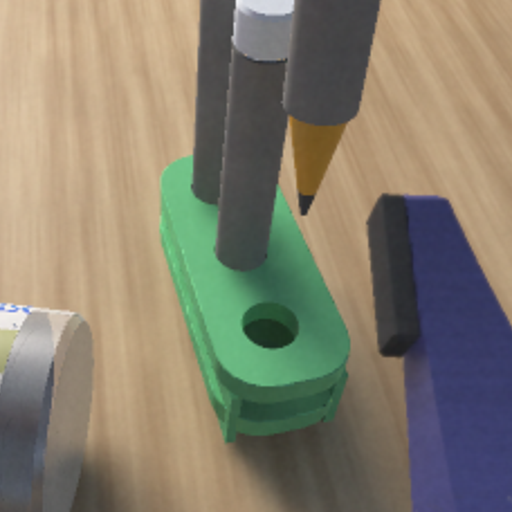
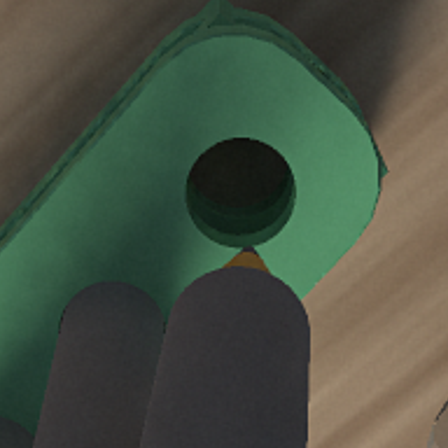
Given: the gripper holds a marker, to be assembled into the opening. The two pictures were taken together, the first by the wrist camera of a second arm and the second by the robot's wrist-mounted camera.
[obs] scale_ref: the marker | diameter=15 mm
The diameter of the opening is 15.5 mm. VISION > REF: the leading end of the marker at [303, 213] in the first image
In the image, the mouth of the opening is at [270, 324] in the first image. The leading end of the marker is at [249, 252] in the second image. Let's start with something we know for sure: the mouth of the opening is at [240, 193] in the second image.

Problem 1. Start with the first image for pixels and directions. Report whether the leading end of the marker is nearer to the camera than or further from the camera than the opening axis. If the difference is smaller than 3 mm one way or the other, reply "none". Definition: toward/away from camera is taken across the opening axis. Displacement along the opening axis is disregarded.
none
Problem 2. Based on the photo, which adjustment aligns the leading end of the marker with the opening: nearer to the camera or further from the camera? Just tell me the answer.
Further
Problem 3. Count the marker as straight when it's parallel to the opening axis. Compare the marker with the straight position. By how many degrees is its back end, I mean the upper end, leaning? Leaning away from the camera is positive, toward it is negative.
+5°
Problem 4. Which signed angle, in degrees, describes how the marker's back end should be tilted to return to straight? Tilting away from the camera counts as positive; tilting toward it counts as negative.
-5°
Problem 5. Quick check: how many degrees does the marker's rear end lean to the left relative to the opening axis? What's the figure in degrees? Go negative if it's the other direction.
2
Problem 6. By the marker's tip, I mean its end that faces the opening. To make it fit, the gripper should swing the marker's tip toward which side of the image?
Left
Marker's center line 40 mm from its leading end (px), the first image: [328, 51]
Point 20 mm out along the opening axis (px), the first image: [279, 277]
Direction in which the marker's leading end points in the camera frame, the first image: [0.01, 0.71, 0.70]
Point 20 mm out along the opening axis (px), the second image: [244, 227]
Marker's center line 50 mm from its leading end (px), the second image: [228, 413]
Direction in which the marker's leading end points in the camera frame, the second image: [0.06, -0.46, 0.88]
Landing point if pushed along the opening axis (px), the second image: [240, 173]
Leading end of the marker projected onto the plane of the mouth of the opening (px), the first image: [279, 329]
